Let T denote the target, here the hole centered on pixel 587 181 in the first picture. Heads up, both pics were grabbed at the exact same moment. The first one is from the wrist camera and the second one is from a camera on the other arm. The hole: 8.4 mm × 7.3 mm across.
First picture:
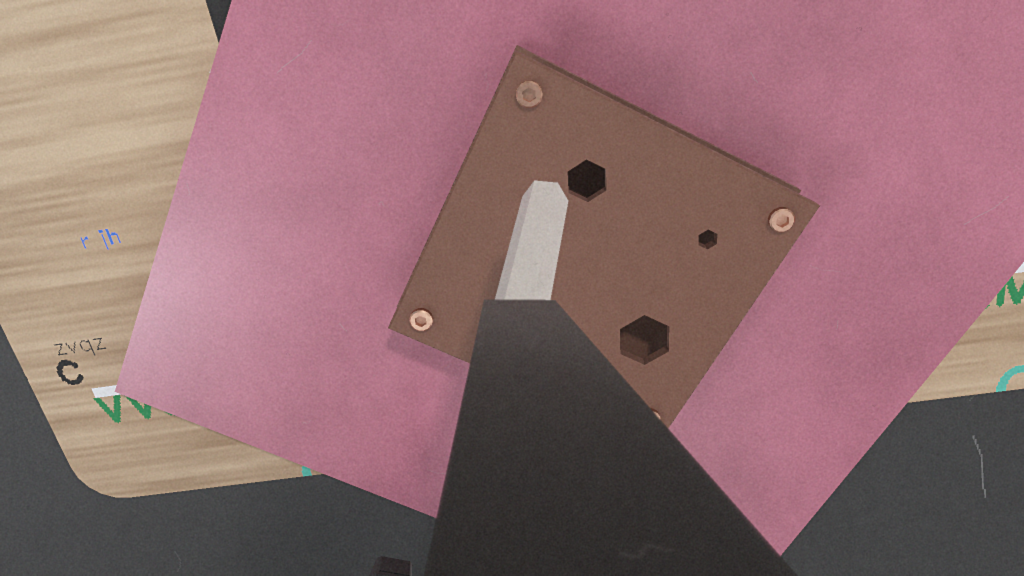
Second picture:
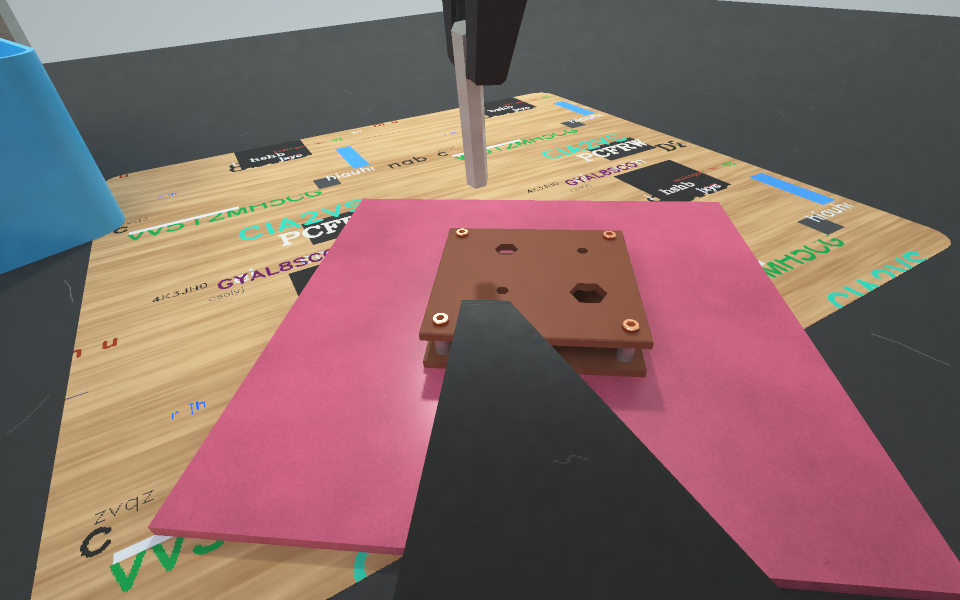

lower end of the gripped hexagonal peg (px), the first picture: (545, 198)
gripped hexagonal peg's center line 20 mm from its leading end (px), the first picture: (526, 281)
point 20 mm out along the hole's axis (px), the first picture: (595, 212)
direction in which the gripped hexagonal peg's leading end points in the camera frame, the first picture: [0.16, -0.65, 0.74]
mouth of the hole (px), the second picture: (506, 249)
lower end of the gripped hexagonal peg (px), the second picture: (477, 181)
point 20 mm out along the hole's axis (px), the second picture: (506, 197)
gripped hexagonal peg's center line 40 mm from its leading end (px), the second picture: (468, 63)
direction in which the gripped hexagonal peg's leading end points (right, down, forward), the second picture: [0.05, 0.54, 0.84]
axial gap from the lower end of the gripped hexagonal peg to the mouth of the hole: 25.7 mm
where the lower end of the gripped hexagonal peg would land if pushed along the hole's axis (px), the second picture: (480, 248)
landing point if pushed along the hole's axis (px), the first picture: (543, 160)

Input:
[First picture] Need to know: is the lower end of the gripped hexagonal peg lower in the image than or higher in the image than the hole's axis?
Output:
higher

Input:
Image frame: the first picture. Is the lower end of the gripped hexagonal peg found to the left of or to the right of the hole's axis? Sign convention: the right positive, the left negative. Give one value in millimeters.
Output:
-8.4

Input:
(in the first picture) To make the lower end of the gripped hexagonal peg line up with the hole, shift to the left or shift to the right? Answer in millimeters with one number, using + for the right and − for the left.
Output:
8.4

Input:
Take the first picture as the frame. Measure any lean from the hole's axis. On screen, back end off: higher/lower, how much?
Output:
Lower, 18°

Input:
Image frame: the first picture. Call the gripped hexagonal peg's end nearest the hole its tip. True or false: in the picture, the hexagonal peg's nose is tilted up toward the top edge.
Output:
True

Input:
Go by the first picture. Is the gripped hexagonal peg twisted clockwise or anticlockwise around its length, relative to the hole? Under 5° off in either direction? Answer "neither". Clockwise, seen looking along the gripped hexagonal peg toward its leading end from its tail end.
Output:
anticlockwise

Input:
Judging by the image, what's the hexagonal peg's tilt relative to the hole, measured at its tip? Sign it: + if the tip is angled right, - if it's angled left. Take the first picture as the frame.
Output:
8°

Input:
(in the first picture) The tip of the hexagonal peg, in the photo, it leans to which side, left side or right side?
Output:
right

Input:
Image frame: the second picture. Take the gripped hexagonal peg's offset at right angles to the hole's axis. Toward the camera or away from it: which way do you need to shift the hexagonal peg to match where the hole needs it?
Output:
Toward
